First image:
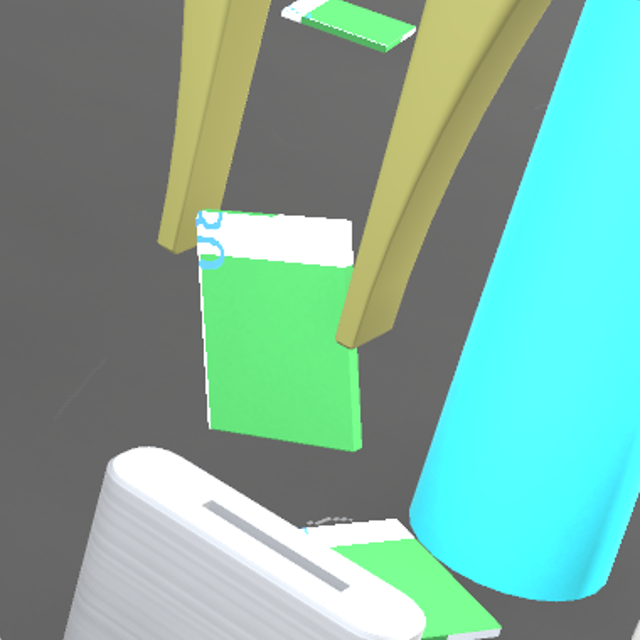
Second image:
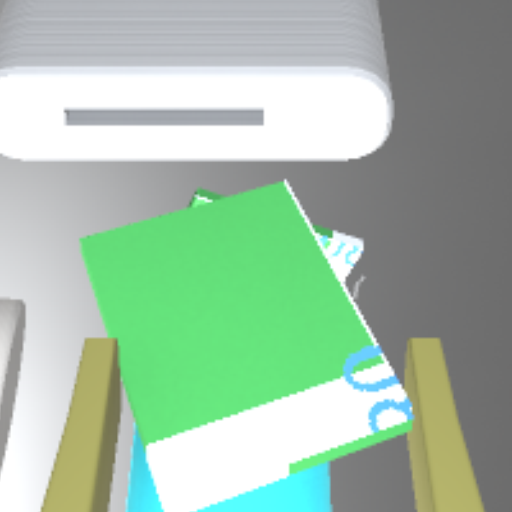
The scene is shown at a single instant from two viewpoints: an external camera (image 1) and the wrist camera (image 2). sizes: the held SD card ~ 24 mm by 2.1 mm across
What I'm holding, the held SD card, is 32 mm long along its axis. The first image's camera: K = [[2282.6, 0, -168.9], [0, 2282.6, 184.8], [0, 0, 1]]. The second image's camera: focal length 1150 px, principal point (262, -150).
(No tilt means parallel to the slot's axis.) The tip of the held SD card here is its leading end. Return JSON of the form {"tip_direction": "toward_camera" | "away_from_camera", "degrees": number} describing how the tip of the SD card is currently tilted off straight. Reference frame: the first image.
{"tip_direction": "toward_camera", "degrees": 11.2}
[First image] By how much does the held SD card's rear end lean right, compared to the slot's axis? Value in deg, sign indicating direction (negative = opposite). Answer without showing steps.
-18.2
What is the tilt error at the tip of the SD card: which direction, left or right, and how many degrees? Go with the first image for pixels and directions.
Right, 18.2°
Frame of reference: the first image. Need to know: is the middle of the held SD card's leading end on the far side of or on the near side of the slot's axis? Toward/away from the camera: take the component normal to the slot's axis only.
far side
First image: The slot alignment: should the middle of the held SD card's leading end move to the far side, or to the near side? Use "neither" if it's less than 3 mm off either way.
neither
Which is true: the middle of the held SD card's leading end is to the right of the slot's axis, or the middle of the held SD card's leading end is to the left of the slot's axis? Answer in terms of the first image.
left
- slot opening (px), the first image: (274, 544)
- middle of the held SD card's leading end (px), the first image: (283, 438)
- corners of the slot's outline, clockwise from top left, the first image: (201, 505), (211, 499), (350, 586), (340, 592)
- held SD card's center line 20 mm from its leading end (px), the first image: (276, 300)
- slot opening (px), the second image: (164, 117)
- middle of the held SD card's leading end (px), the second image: (185, 214)
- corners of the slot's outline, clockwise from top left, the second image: (64, 109), (263, 109), (263, 125), (65, 125)
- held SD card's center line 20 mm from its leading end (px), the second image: (248, 358)
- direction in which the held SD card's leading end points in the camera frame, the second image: [-0.36, -0.44, 0.82]
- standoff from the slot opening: 0.0157 m
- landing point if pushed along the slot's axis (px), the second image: (193, 121)
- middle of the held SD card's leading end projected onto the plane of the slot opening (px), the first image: (256, 531)
